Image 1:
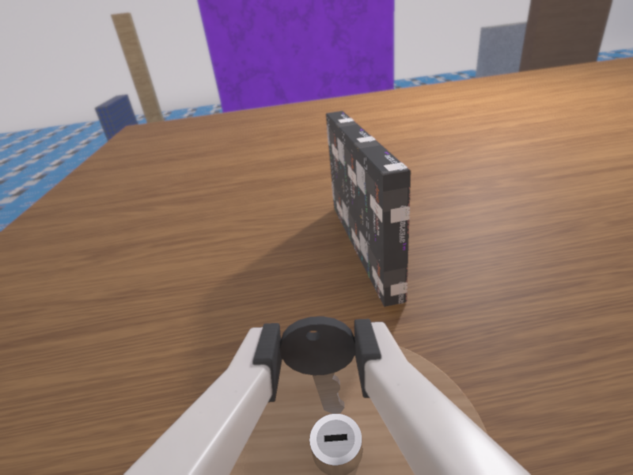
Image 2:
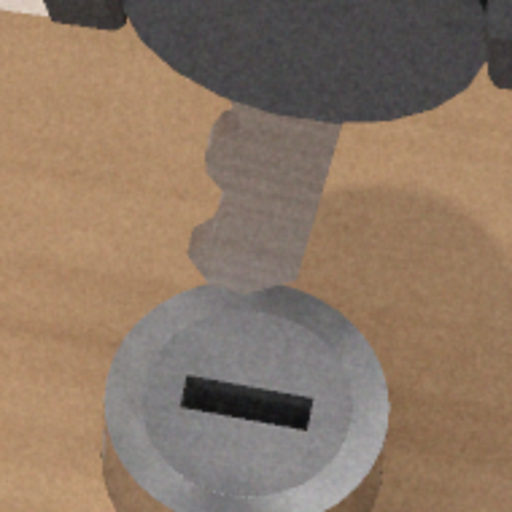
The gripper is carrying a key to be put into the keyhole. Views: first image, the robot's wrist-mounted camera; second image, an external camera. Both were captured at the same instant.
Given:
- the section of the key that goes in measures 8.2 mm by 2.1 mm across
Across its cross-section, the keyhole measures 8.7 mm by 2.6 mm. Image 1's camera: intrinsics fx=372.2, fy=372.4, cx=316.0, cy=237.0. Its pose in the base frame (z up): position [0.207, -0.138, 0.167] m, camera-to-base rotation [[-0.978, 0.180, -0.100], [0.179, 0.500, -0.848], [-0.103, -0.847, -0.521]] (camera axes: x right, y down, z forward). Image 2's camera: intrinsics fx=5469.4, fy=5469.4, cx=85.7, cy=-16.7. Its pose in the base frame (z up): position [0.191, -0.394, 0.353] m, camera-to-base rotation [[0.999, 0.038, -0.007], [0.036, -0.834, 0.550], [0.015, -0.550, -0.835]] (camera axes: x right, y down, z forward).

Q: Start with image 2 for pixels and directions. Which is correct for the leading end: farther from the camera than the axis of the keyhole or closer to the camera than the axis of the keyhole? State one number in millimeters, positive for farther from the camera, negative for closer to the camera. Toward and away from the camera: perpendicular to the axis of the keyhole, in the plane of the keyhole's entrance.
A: 0.2

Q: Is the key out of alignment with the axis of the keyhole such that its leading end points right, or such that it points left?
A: left

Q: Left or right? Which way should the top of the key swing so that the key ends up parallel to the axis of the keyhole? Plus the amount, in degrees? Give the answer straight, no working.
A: left, 6 deg
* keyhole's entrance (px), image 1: (335, 437)
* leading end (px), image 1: (337, 410)
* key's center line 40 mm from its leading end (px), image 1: (313, 331)
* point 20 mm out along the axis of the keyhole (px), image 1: (331, 404)
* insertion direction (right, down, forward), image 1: [0.10, 0.85, 0.52]
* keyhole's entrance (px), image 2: (246, 403)
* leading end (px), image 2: (230, 276)
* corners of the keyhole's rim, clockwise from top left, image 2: (186, 375), (313, 398), (307, 431), (179, 407)
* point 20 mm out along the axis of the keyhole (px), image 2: (259, 251)
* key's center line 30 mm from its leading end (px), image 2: (300, 23)
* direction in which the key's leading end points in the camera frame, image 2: [-0.12, 0.55, 0.83]
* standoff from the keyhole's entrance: 16.2 mm
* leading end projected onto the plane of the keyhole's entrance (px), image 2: (221, 398)
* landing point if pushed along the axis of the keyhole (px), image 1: (340, 437)
